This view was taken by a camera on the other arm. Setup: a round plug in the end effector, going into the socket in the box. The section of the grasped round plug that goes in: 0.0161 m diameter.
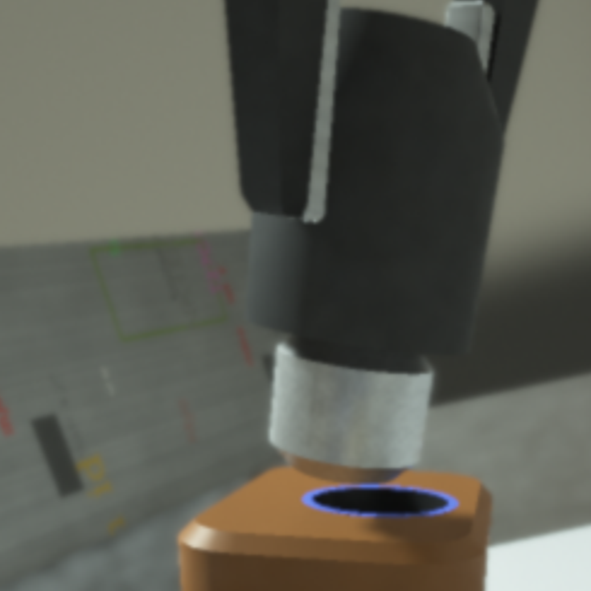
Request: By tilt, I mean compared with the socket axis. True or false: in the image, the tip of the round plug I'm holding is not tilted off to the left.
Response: False
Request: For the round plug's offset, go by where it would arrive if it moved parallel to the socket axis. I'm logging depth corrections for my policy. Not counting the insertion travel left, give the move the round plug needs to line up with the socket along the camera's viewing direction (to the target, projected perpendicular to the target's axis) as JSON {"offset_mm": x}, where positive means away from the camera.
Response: {"offset_mm": 9.3}
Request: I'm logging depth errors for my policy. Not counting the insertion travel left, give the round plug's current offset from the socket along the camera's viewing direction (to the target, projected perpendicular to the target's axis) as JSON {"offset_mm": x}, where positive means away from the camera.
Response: {"offset_mm": -9.3}
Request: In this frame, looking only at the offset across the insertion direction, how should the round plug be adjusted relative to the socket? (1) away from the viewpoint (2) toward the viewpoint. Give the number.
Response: 1
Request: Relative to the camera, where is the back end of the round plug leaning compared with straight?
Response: Toward the camera
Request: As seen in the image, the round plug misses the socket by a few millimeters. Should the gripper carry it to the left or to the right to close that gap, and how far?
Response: To the right, 4.3 mm
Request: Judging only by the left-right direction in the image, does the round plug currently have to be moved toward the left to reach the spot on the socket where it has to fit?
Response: No
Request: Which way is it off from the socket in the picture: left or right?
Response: Left
